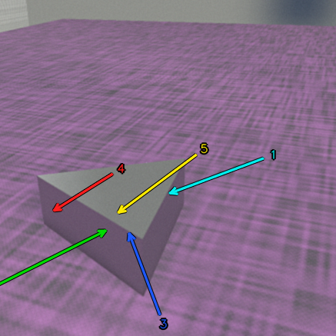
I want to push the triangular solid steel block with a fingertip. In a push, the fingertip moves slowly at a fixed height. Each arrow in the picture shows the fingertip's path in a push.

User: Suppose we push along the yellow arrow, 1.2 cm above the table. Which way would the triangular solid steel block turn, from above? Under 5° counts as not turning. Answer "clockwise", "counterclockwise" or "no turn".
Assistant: clockwise
